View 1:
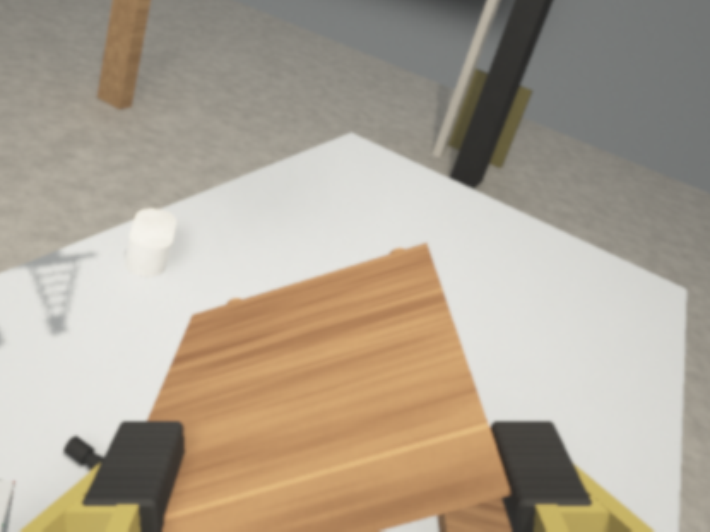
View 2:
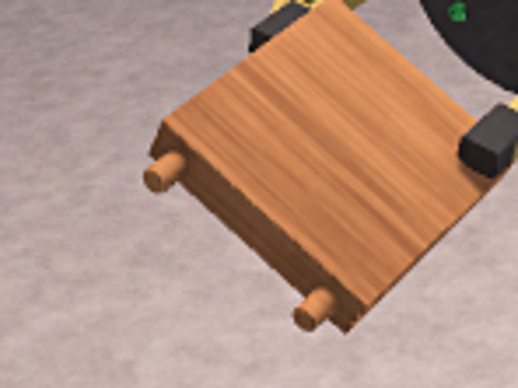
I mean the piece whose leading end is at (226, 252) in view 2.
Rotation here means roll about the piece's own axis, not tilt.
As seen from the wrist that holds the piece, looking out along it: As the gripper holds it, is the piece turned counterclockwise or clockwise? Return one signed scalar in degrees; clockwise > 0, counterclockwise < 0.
-18

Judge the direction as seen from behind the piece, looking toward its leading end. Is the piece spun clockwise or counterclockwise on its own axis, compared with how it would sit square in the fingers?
Counterclockwise

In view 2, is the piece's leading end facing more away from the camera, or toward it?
Toward
